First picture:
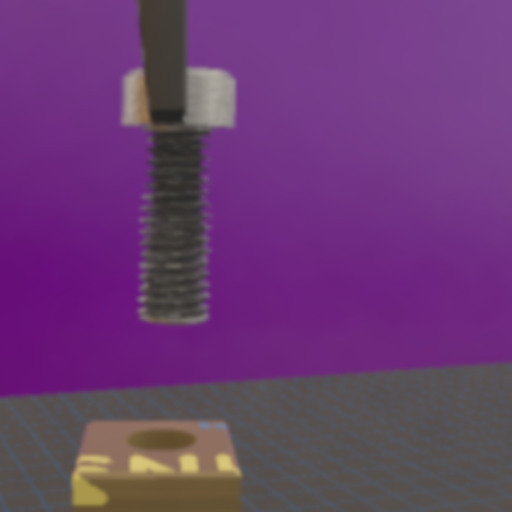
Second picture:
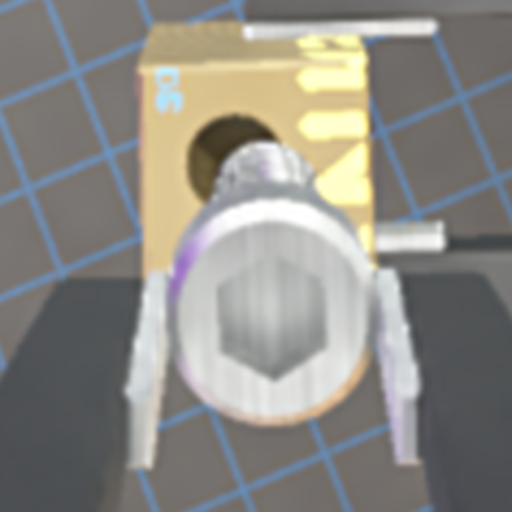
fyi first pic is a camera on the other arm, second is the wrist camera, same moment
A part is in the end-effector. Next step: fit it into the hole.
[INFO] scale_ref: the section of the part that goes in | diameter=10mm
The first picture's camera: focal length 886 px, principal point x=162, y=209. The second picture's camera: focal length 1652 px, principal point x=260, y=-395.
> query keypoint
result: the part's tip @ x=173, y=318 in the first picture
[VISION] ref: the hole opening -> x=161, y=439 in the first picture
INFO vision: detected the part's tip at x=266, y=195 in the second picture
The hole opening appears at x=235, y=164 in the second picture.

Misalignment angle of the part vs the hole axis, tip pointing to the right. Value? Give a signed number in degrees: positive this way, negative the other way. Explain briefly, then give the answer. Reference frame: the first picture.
Tip at x=173, y=318
20 mm back along its center line: x=176, y=174
If it were straight, that would be at x=172, y=174
The difference has a component of 3.7 px to the right
At about 7.25 px/mm, that's 3.7 / 7.25 = 0.5 mm
Its back end leans asin(0.5 / 20) = 1° that way, so its tip points to the left
=> -1
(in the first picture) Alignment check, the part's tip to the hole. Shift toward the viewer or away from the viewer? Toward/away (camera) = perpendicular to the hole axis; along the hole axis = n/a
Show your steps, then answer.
The first picture: tip at x=173, y=318, hole at x=161, y=439
The second picture: tip at x=266, y=195, hole at x=235, y=164
Let g be the gap along the axis, d the offset away from the first picture's camera, and s the offset to the right in the first picture
s ≈ 1.8 mm
In the first picture it looks 16.3 mm out along the axis: 0.96 g + 0.3 d = 16.3
In the second picture it looks 3.1 mm across the axis (right is positive): -1.0 d - 0.09 s = 3.1
Solving: g = 18.0 mm, d = -3.3 mm
=> away
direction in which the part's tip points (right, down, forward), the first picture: [-0.02, 1.00, 0.06]
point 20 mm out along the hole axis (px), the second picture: x=231, y=222
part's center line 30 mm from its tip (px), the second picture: x=271, y=299
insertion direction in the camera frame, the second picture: [0.00, 0.07, 1.00]
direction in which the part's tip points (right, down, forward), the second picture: [-0.01, 0.10, 0.99]
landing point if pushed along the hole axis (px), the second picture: x=266, y=145
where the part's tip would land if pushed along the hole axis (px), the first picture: x=174, y=446
